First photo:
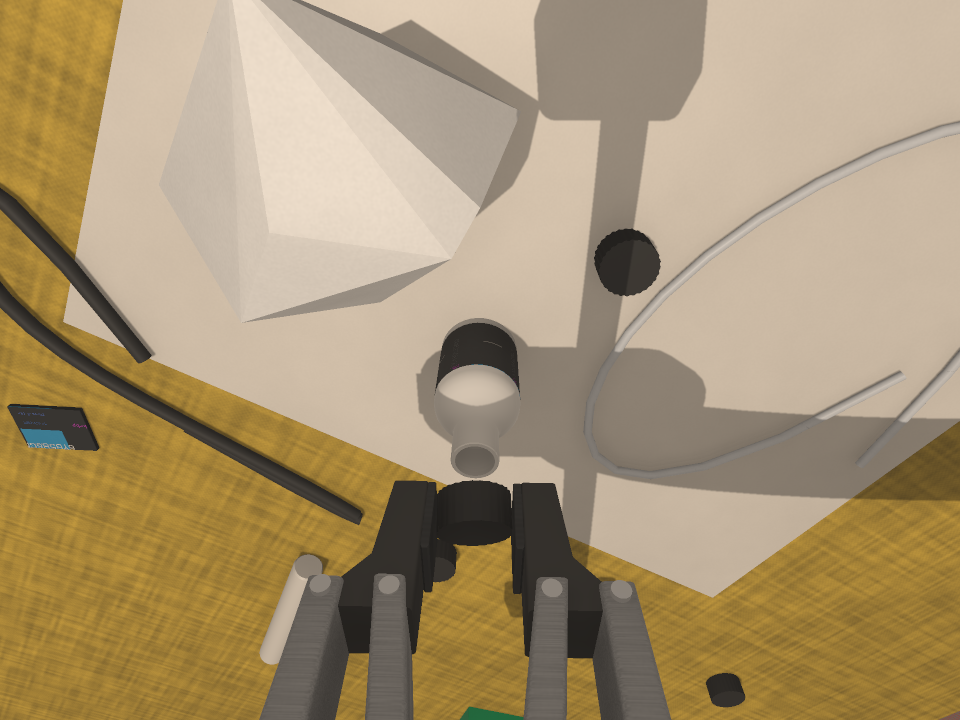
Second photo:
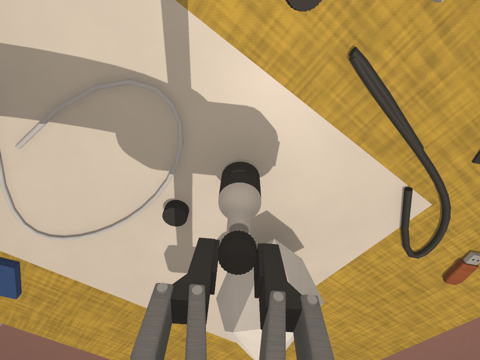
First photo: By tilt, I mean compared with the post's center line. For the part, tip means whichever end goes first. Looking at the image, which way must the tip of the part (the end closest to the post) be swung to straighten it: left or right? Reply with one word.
right

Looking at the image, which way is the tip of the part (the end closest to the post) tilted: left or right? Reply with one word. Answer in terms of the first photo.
left

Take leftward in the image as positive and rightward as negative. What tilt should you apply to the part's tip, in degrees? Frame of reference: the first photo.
-4°

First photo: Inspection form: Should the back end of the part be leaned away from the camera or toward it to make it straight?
The back end should be leaned 21° toward the camera.

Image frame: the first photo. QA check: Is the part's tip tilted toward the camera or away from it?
The tip is tilted 21° toward the camera.

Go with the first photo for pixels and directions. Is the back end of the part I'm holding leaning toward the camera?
No.
